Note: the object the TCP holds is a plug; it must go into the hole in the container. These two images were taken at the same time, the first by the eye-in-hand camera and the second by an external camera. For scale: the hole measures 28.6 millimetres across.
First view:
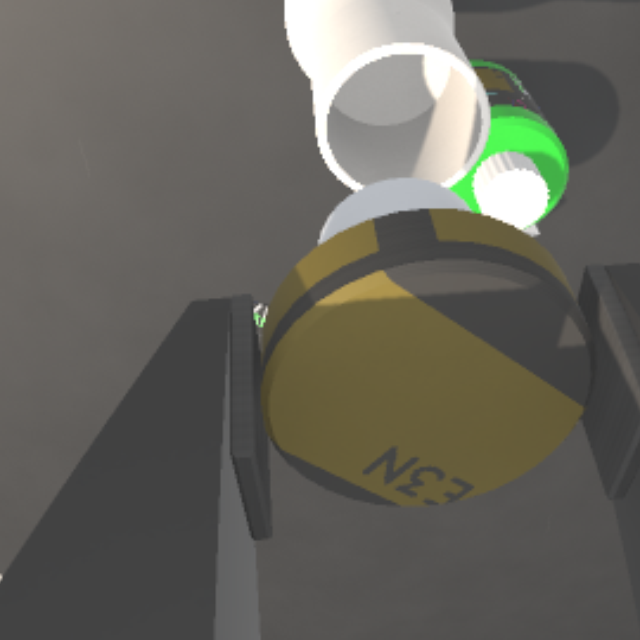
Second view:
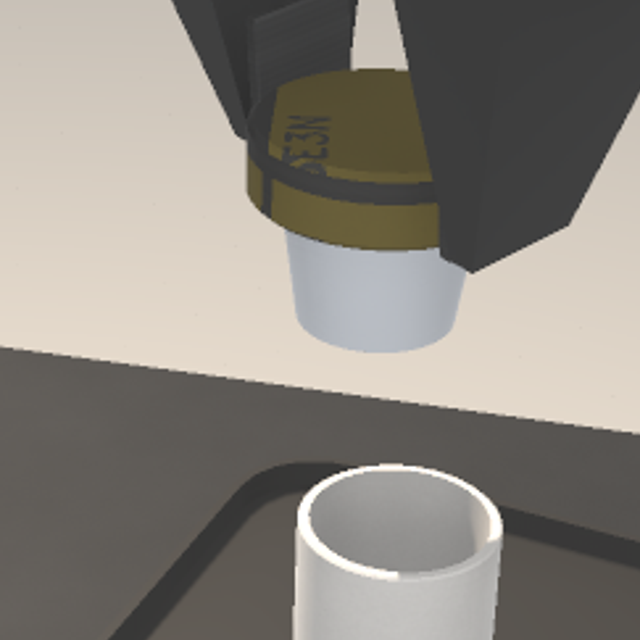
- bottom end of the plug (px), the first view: [400, 249]
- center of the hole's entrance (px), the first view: [404, 126]
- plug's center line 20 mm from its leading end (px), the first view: [419, 339]
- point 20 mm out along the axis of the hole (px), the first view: [421, 180]
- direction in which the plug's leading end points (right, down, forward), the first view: [-0.03, -0.63, 0.78]
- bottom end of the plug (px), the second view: [375, 313]
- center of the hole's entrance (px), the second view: [399, 519]
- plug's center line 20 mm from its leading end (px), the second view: [381, 193]
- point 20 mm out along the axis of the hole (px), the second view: [406, 410]
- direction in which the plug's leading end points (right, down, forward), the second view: [0.01, 0.87, 0.49]
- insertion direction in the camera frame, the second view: [0.01, 0.87, 0.49]
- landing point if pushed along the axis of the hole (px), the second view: [364, 508]
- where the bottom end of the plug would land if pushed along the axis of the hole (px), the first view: [375, 141]

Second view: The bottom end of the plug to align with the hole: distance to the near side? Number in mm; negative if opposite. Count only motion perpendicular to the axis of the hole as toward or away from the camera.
2.3

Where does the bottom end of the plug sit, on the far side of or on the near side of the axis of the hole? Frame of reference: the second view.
far side

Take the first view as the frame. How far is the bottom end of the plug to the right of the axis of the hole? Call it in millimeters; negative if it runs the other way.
-5.9

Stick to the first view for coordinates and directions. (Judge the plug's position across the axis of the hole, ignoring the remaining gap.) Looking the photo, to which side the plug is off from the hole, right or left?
Left

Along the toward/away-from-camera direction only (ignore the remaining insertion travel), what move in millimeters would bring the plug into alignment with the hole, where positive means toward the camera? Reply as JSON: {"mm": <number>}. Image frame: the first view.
{"mm": 1.3}

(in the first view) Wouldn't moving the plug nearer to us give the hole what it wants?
Yes
